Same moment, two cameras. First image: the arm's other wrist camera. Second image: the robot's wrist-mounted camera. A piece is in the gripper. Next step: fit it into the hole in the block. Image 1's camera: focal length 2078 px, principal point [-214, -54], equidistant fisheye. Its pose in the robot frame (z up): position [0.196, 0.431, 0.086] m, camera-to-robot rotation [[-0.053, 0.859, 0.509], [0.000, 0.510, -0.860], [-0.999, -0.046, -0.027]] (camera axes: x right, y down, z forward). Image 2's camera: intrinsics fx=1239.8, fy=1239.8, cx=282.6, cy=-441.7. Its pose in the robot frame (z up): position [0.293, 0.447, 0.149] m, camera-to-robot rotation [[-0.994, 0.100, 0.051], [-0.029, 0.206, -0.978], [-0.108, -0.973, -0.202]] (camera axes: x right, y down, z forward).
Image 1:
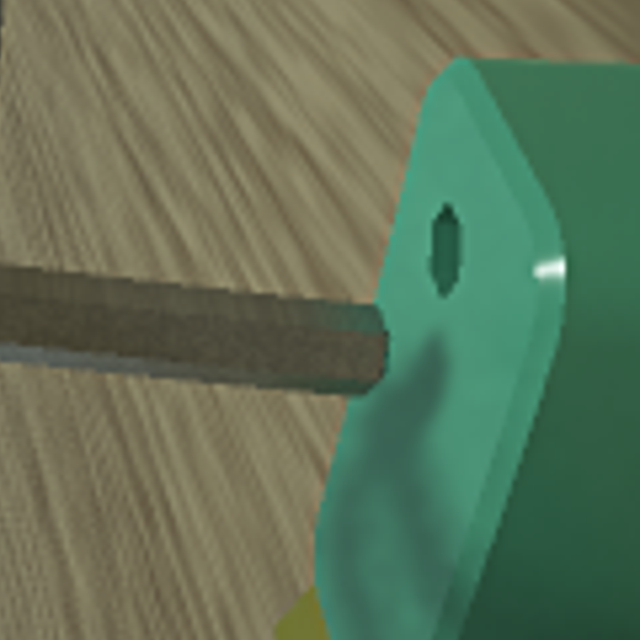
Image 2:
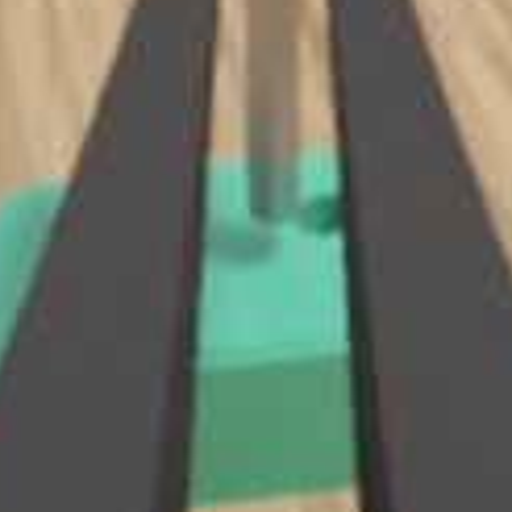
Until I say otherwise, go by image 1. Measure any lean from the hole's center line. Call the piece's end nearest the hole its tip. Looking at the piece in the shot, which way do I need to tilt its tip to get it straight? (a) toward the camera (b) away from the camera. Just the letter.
a

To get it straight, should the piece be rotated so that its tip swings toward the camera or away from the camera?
Toward the camera

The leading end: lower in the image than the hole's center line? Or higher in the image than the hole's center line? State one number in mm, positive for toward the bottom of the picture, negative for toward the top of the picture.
8.9

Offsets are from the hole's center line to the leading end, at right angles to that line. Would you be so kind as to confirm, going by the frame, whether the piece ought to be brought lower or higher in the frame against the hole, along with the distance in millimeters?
Higher, 8.9 mm

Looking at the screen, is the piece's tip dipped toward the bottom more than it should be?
Yes

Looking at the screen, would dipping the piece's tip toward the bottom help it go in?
No
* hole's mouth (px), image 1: [445, 251]
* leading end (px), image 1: [375, 352]
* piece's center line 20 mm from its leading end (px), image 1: [156, 329]
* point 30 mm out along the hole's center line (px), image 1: [114, 244]
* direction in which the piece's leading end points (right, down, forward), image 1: [0.99, 0.14, 0.08]
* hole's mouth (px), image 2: [323, 214]
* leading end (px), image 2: [273, 209]
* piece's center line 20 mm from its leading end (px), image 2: [273, 78]
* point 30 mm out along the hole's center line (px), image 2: [301, 24]
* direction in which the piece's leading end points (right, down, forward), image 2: [0.00, 0.98, 0.20]
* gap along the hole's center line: 6.6 mm
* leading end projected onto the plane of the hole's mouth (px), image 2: [278, 251]
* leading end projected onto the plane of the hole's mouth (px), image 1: [446, 352]

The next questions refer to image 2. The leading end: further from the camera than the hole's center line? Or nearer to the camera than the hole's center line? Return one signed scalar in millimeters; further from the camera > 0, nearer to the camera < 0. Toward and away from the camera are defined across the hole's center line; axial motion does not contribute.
-5.7

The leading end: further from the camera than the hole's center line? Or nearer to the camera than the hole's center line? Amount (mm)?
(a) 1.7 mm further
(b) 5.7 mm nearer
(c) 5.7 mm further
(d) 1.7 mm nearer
b

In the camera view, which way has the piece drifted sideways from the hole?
To the left

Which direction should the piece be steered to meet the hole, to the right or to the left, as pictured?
It should be steered to the right.
